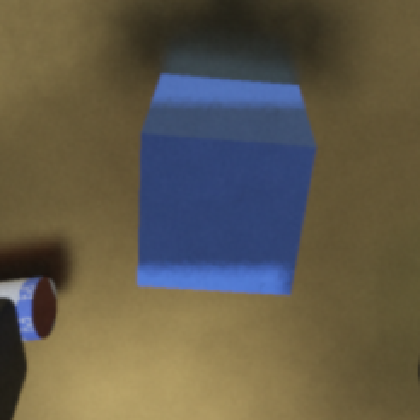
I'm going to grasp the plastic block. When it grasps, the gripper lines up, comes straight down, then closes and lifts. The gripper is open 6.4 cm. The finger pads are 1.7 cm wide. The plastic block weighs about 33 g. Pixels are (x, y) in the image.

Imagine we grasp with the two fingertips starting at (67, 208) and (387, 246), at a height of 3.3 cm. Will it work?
No
